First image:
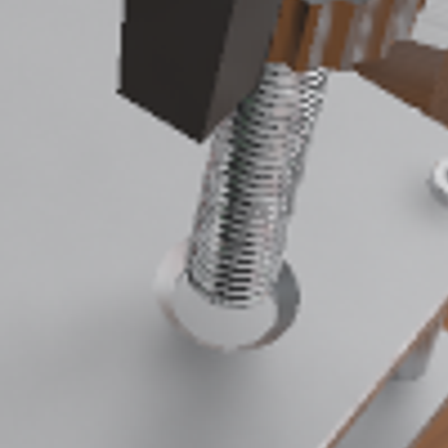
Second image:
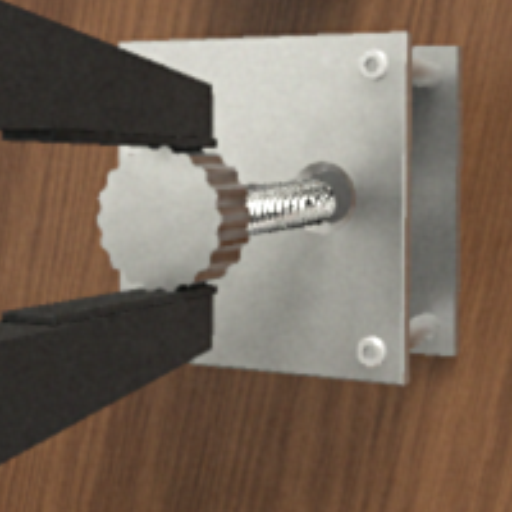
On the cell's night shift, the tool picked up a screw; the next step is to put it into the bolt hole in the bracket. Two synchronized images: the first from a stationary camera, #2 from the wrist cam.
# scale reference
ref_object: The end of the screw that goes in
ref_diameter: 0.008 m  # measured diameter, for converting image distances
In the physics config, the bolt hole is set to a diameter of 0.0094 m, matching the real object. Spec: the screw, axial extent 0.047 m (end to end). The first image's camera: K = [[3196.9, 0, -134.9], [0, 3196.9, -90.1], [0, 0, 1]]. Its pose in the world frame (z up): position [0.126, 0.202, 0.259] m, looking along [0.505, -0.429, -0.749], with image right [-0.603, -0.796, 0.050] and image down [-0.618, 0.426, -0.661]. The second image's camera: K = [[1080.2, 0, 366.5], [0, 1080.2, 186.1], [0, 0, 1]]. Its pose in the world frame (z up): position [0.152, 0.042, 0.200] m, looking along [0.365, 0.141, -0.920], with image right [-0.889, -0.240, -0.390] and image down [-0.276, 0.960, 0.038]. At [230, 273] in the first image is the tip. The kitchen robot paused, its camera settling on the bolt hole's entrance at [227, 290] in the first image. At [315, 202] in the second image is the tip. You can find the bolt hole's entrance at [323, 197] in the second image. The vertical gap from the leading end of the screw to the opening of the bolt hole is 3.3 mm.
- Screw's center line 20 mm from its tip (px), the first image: [264, 131]
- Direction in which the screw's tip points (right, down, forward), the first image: [-0.05, 0.66, 0.75]
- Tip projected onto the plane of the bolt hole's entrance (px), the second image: [323, 201]
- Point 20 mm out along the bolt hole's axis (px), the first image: [260, 151]
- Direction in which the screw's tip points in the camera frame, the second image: [0.39, -0.03, 0.92]

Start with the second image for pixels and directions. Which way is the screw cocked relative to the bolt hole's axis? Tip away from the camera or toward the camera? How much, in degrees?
0 degrees
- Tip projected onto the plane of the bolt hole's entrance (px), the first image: [225, 295]
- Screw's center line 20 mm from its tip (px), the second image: [258, 208]
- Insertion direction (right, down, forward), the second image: [0.39, -0.04, 0.92]
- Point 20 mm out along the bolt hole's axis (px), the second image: [268, 203]
